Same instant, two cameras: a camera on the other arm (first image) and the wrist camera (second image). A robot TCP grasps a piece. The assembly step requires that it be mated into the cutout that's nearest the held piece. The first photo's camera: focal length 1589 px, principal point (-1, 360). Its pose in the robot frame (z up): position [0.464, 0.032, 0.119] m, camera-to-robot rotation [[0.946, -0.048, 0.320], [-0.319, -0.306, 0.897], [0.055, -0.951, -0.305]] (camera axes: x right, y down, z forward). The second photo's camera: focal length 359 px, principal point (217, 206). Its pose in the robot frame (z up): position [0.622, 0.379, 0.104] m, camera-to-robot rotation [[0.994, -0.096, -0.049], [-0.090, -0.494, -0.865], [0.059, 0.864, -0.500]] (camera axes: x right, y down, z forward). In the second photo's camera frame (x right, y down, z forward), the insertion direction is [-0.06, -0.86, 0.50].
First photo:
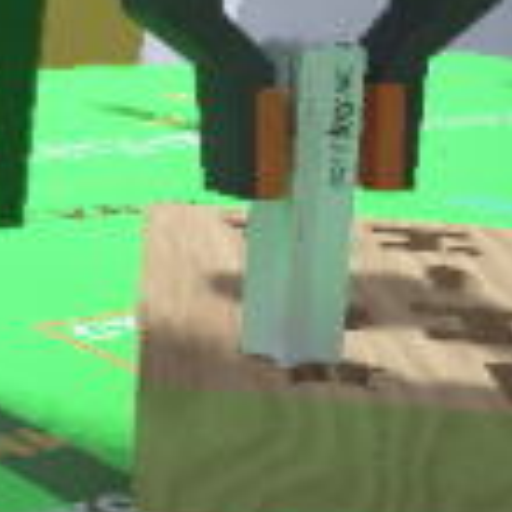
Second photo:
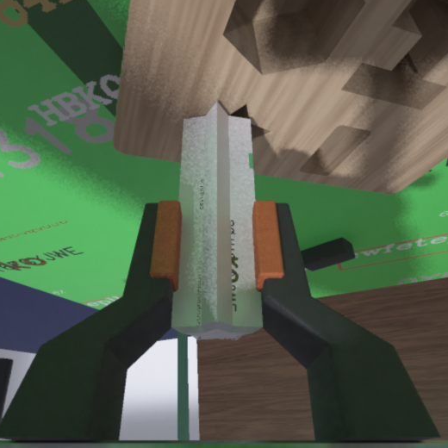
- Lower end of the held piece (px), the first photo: (293, 357)
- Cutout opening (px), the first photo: (326, 368)
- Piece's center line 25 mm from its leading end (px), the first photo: (301, 234)
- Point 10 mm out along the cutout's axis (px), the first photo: (332, 319)
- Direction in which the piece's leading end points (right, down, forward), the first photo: [0.00, 0.94, 0.33]
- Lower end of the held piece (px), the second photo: (217, 123)
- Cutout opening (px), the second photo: (230, 134)
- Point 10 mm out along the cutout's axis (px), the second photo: (233, 158)
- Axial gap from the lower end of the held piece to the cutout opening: 0.6 mm
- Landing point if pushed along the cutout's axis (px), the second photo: (216, 122)
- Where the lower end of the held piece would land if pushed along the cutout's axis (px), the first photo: (293, 359)

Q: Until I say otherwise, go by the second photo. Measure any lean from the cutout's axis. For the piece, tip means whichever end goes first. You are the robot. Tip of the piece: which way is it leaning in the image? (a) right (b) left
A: a

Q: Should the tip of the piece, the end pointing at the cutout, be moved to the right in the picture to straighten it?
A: No

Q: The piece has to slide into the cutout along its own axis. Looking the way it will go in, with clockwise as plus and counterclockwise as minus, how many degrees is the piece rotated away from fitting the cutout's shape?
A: -19°

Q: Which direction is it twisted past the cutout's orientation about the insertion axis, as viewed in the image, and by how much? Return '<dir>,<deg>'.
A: counterclockwise,19

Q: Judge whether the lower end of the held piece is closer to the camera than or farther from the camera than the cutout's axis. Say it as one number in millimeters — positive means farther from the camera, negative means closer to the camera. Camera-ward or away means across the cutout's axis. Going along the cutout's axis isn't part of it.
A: -6.1

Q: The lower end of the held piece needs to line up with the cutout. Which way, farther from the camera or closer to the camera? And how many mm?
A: 6.1 mm farther

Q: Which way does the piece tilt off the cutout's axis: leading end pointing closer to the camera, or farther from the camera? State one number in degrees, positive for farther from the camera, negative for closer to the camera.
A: -1

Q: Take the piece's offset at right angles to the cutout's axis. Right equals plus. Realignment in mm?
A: 4.1 mm

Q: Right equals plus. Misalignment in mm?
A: -4.1 mm
